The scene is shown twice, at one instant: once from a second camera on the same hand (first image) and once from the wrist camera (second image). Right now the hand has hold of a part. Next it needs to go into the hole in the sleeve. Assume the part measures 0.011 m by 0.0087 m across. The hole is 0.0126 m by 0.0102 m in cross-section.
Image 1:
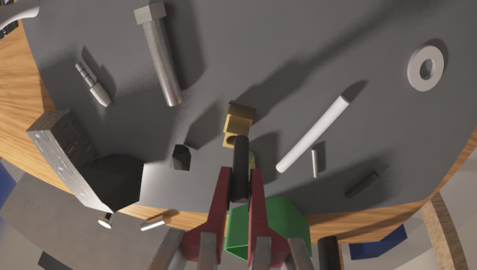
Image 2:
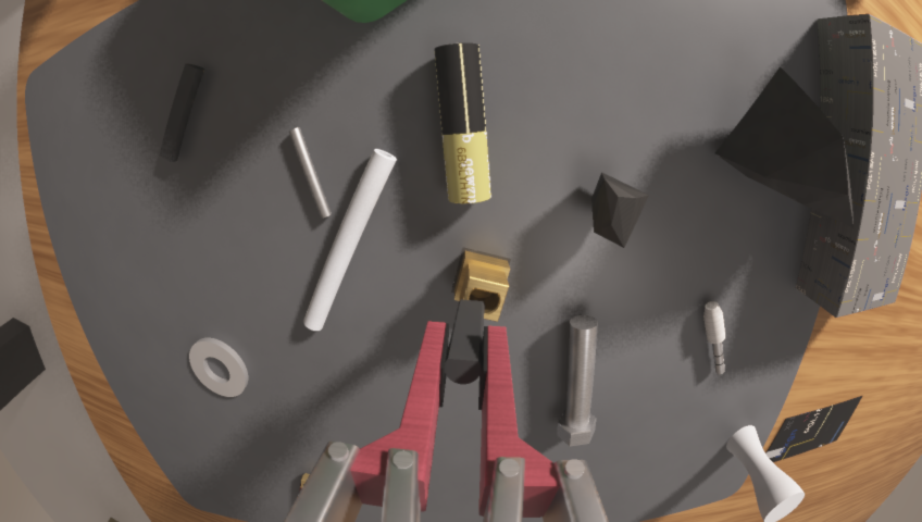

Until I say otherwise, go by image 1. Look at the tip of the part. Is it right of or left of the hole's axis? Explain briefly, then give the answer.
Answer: Tip at (241, 140), hole at (234, 141)
Gap along the axis ≈ 0.6 mm
Pushed straight in, it lands at (241, 139)
Its miss has a component of 6.4 px right
Scale that way ≈ 1.32 px/mm
Offset = 6.4 / 1.32 = 4.8 mm
So: right
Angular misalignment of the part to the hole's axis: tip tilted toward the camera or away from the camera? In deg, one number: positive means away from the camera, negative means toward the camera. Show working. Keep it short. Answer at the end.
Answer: If it were straight, the part would be seen about 46° from end-on
It's seen about 48° from end-on
Its back end leans 48 - 46 = 2° away from the camera, so its tip points toward the camera
So: -2
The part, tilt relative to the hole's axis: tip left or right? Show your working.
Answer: Tip at (241, 140)
30 mm back along its center line: (240, 173)
If it were straight, that would be at (237, 172)
The difference has a component of 3.6 px right
At about 1.52 px/mm, that's 3.6 / 1.52 = 2.4 mm
Its back end leans asin(2.4 / 30) = 5° that way, so its tip points left
So: left
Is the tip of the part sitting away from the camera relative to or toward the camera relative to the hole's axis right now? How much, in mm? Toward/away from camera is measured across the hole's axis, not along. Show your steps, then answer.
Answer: Image 1: tip at (241, 140), hole at (234, 141)
Image 2: tip at (471, 307), hole at (484, 300)
Let g be the gap along the axis, d the offset away from image 1's camera, and s the offset to the right in image 1
s ≈ 4.9 mm
In image 1 it looks -2.2 mm out along the axis: 0.73 g + 0.69 d - 0.01 s = -2.2
In image 2 it looks 2.3 mm out along the axis: 0.4 g - 0.88 d - 0.25 s = 2.3
Solving: g = 0.6 mm, d = -3.7 mm
So: toward, 3.7 mm
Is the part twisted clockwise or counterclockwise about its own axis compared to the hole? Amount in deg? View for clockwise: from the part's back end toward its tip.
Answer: counterclockwise, 11°
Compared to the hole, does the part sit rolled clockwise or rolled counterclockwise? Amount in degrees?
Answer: counterclockwise, 11°
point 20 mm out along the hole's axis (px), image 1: (231, 162)
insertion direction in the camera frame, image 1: [0.11, -0.69, 0.71]
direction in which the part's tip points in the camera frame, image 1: [0.04, -0.72, 0.69]
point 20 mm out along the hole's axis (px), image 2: (486, 321)
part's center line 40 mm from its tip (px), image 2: (464, 353)
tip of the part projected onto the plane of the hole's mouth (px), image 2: (471, 306)
